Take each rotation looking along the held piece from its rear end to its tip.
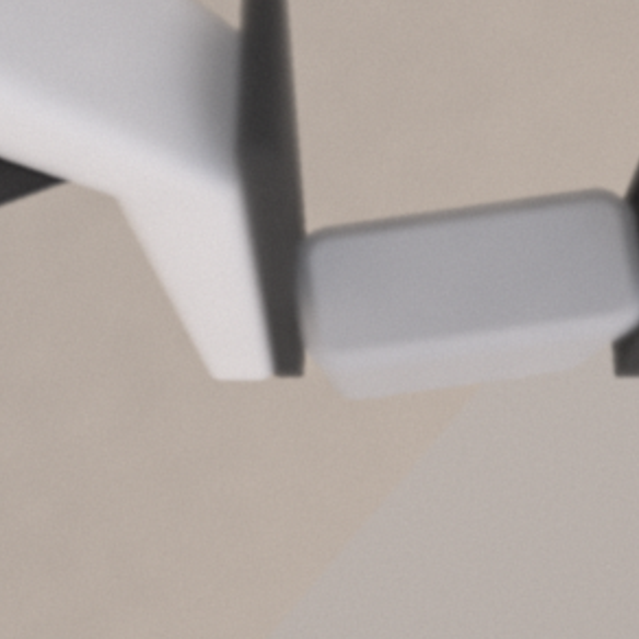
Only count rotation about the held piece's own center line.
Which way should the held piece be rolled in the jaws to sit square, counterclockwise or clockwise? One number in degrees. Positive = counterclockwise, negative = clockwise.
-8
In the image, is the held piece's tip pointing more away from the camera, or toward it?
Away
